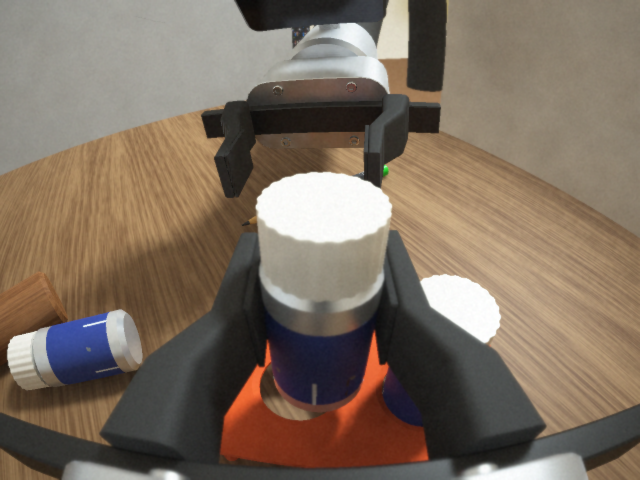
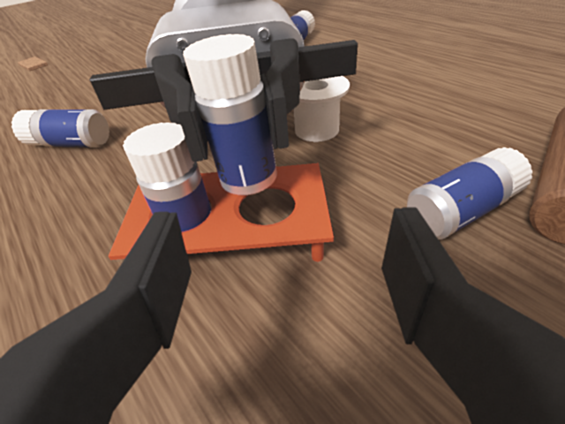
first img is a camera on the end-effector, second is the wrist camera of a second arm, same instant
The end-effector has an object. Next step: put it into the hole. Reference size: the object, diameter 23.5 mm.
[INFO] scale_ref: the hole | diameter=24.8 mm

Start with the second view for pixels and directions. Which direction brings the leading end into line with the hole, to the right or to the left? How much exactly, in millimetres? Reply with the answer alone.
5.6 mm right

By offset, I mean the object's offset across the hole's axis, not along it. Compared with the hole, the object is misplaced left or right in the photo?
Left

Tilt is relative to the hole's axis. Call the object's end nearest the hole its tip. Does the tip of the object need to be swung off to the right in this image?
No.

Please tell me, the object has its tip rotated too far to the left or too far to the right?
Too far to the right.

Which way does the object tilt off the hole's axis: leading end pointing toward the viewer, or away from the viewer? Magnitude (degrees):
0°

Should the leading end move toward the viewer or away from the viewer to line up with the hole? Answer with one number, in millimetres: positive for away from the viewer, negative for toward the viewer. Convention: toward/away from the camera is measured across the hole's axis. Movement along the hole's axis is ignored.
-4.5

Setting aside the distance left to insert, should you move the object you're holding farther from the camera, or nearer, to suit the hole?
Nearer
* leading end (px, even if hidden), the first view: [318, 376]
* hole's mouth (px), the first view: [300, 381]
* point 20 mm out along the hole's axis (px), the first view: [295, 341]
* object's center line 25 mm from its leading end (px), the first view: [320, 315]
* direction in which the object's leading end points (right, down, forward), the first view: [-0.02, 0.80, 0.59]
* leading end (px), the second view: [249, 180]
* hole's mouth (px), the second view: [266, 202]
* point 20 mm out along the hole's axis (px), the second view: [261, 164]
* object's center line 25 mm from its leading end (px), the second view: [237, 126]
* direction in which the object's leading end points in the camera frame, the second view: [0.11, 0.71, 0.69]
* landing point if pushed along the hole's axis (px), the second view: [252, 198]
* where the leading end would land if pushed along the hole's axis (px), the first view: [319, 394]

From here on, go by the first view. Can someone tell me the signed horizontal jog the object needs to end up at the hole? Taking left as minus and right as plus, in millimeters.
-5.2 mm

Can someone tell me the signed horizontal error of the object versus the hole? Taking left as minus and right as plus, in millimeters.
+5.2 mm
